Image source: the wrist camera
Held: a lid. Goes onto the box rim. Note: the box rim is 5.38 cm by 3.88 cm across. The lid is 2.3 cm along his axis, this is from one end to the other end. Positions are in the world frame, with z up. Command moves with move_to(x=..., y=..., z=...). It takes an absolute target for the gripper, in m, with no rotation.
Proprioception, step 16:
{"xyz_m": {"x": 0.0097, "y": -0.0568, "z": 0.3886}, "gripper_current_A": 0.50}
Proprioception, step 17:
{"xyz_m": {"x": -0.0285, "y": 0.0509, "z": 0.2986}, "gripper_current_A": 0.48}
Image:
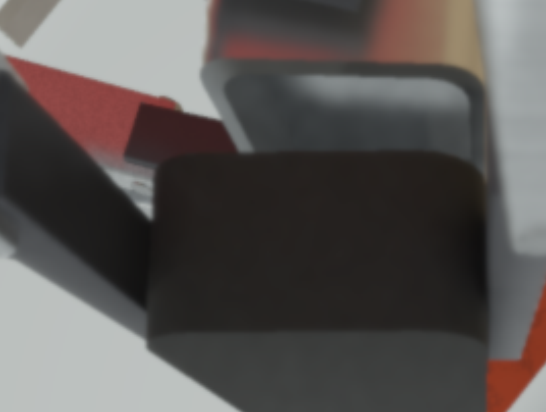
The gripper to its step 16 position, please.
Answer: move_to(x=0.0097, y=-0.0568, z=0.3886)

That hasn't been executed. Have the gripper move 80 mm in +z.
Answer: move_to(x=-0.0285, y=0.0509, z=0.3786)
